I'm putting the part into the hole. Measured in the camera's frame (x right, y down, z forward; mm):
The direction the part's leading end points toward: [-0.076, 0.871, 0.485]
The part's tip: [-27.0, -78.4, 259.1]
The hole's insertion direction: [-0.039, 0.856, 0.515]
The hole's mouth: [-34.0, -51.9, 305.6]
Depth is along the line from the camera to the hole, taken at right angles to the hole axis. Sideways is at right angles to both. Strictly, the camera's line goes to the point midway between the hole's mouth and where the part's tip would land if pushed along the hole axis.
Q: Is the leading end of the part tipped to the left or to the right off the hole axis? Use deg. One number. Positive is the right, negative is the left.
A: -2
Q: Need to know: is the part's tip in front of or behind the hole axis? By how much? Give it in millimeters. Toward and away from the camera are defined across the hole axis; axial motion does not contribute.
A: In front, 27 mm
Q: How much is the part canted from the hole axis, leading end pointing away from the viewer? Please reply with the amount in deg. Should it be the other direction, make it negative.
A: -2
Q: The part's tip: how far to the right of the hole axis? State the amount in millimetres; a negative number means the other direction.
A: 3
